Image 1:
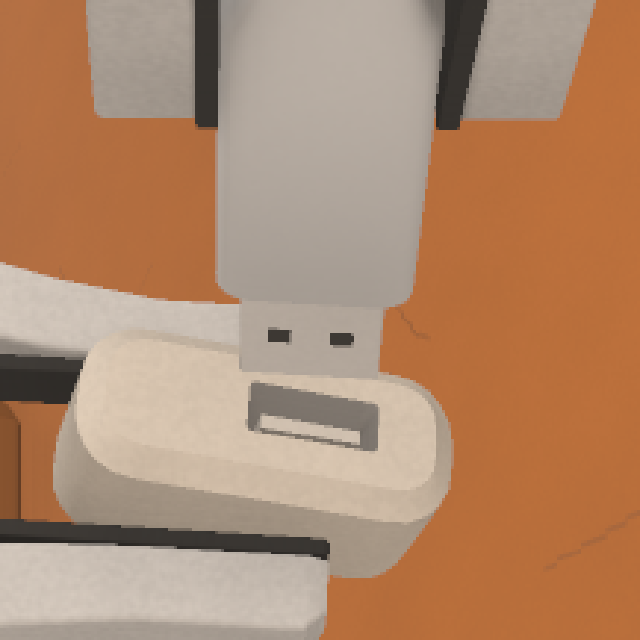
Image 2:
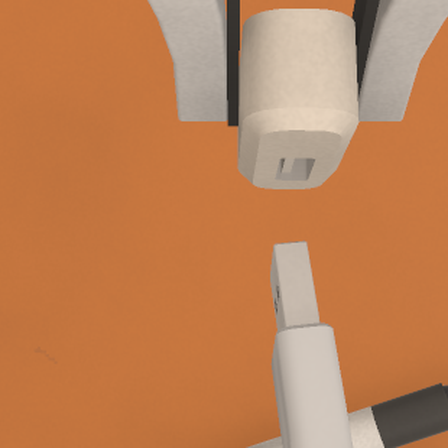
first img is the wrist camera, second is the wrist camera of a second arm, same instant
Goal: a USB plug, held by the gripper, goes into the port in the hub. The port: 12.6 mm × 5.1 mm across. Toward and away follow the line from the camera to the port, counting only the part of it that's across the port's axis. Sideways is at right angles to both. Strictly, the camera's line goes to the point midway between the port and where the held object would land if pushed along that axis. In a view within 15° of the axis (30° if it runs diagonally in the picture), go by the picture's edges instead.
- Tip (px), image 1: (309, 355)
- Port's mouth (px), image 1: (313, 417)
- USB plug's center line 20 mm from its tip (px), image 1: (319, 209)
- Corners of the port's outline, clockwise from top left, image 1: (250, 381), (379, 404), (377, 453), (246, 429)
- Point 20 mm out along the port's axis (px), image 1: (372, 314)
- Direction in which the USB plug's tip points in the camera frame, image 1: [-0.01, 0.70, 0.72]
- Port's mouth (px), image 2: (294, 169)
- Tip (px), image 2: (287, 258)
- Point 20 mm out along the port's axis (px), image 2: (296, 307)
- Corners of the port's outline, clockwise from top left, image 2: (280, 158), (316, 158), (307, 180), (274, 180)
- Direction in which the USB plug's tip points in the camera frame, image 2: [-0.11, -0.85, 0.52]
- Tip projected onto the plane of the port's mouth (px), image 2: (286, 162)
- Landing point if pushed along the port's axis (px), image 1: (271, 424)

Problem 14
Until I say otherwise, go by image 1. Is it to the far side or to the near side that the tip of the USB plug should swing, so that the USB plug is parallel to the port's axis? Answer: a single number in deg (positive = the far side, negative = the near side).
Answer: 1

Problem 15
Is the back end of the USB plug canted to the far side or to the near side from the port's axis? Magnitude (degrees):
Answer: 1° to the far side

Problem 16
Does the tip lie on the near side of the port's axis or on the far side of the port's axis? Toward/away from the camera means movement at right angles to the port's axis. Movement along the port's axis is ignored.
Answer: Near side

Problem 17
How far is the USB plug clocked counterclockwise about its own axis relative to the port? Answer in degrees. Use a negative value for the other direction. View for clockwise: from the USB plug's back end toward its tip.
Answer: 0

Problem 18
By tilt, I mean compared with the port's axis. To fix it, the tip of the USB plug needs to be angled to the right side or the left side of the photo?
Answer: It needs to be angled to the left side.

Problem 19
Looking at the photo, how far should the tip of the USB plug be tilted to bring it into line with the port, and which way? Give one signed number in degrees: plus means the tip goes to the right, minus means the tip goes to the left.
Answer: -14°

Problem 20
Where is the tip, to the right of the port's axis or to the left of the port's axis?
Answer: Left

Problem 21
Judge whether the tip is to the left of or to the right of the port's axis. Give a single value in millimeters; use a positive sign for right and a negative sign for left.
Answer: -3.0

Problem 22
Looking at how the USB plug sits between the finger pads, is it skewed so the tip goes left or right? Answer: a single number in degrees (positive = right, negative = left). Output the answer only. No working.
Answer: 0

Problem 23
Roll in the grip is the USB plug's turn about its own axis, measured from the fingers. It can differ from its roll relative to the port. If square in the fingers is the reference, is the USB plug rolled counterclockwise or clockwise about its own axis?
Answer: Clockwise

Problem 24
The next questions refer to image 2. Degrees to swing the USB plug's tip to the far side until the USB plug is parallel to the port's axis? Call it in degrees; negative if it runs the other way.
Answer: -12

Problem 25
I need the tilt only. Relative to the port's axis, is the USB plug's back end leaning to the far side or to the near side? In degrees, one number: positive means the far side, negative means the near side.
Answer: -12

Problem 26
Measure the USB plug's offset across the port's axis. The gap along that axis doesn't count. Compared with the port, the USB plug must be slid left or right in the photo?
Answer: Right
